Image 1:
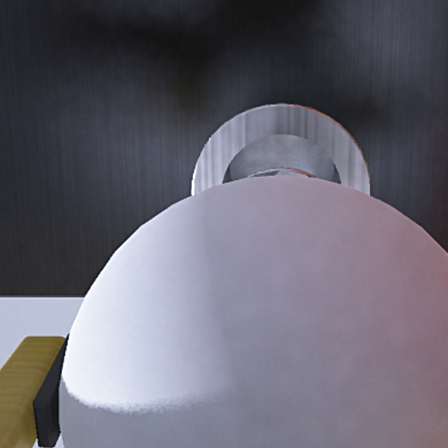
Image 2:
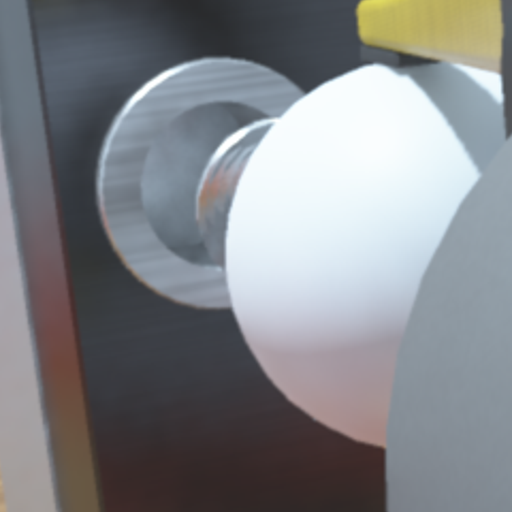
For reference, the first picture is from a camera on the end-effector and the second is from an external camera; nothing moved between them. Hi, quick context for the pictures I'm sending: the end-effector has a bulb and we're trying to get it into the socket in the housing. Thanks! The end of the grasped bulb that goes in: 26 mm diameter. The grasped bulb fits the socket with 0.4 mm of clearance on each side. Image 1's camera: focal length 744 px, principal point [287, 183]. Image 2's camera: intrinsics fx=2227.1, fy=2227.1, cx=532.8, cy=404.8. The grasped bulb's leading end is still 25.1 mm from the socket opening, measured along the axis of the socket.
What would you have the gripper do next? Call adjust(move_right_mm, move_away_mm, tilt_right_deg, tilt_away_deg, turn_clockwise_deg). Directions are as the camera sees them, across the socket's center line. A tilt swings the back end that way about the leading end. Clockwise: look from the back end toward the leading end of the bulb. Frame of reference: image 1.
adjust(0.0, -0.1, 0, 0, 0)

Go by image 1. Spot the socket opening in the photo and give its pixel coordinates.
[281, 193]

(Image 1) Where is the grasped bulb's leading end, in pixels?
[281, 230]

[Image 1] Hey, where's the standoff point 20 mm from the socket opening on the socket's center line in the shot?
[281, 221]

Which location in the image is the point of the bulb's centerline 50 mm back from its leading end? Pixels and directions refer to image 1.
[281, 361]

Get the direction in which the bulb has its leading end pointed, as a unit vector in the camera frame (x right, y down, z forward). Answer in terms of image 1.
[-0.01, -0.26, 0.96]

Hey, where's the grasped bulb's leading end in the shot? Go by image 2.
[275, 204]

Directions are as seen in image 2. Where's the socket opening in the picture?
[223, 185]

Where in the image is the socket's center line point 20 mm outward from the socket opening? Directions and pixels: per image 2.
[264, 200]

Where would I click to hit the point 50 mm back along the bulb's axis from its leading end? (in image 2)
[403, 249]

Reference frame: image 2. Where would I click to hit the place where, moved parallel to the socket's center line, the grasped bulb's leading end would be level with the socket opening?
[222, 186]

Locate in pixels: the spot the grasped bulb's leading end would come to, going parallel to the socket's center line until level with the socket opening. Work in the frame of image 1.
[281, 194]
